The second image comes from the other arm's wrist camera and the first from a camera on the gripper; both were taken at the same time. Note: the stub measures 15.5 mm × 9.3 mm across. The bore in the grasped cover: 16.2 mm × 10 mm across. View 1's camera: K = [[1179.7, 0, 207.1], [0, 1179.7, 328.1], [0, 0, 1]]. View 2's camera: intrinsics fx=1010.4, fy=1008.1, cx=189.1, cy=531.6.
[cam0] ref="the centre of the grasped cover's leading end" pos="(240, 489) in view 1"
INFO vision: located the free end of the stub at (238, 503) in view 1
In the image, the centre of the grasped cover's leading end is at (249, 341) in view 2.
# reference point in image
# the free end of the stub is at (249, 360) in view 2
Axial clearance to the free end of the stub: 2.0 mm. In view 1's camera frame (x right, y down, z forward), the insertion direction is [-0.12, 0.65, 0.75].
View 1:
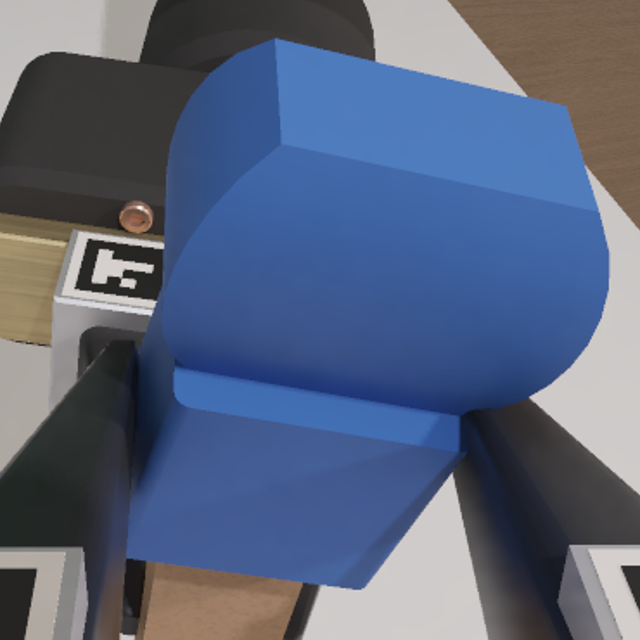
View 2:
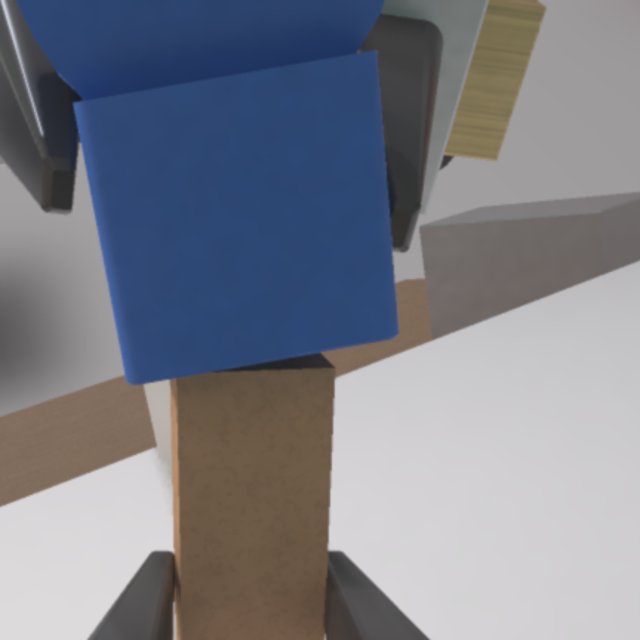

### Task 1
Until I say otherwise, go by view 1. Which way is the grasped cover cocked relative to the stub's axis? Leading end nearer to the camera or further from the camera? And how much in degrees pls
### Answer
2° nearer
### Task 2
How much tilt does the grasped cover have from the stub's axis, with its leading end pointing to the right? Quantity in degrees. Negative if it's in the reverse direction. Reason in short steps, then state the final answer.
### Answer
Leading end at (240, 489)
30 mm back along its center line: (344, 293)
If it were straight, that would be at (292, 287)
The difference has a component of 51.8 px to the right
At about 12.28 px/mm, that's 51.8 / 12.28 = 4.2 mm
Its back end leans asin(4.2 / 30) = 8° that way, so its leading end points to the left
So: -8
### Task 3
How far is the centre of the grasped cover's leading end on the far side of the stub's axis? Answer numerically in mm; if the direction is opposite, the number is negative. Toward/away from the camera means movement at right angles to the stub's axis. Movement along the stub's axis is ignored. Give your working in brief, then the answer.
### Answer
View 1: leading end at (240, 489), stub at (238, 503)
View 2: leading end at (249, 341), stub at (249, 360)
Let g be the gap along the axis, d the offset away from view 1's camera, and s the offset to the right in view 1
s ≈ -0.1 mm
In view 1 it looks 1.3 mm out along the axis: 0.55 g + 0.83 d = 1.3
In view 2 it looks 1.9 mm out along the axis: 0.98 g - 0.22 d + 0.02 s = 1.9
Solving: g = 2.0 mm, d = 0.2 mm
So: 0.2
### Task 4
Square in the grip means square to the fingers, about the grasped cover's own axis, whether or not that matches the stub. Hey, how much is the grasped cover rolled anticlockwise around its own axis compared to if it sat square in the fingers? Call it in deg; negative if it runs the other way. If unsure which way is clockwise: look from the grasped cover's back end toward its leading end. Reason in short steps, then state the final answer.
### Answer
Across its leading end, its midline runs from (116, 470) to (360, 508)
Square in the fingers, that would run from (116, 470) to (360, 508)
So it's rolled about 0°
So: 0
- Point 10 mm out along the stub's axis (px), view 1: (252, 446)
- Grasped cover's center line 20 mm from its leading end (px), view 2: (220, 128)
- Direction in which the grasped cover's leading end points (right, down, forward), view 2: [0.16, 0.91, 0.39]
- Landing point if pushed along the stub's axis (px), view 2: (249, 360)
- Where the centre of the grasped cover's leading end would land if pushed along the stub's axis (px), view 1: (238, 500)
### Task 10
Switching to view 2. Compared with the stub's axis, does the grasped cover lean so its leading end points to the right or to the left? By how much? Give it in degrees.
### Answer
8° right
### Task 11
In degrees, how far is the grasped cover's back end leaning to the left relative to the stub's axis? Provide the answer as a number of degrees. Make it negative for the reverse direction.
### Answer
8
